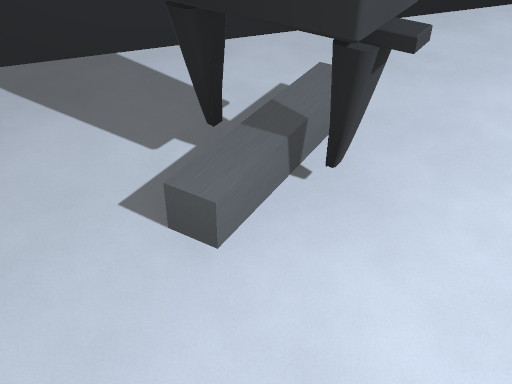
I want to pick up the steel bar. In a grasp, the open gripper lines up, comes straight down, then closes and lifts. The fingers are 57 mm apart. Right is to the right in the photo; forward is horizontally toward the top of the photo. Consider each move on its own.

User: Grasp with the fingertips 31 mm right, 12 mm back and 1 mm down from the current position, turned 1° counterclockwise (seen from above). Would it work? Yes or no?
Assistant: No

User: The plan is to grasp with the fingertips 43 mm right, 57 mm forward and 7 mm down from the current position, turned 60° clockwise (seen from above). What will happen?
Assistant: It slips out as the fingers close.

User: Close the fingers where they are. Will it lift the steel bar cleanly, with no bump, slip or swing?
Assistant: Yes

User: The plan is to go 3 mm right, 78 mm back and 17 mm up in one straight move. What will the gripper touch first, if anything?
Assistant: The steel bar

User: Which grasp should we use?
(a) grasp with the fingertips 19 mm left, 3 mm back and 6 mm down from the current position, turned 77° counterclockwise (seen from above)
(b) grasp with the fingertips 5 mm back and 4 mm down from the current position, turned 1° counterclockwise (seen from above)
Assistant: (b)

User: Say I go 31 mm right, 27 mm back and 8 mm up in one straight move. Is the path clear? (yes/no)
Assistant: no

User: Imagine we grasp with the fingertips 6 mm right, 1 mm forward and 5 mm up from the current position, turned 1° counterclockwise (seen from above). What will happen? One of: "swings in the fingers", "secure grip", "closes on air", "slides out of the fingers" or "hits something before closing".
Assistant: secure grip

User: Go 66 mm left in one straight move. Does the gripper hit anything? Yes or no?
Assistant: Yes

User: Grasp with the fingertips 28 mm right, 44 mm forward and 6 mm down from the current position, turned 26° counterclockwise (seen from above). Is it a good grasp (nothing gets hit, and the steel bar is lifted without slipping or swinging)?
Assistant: No.
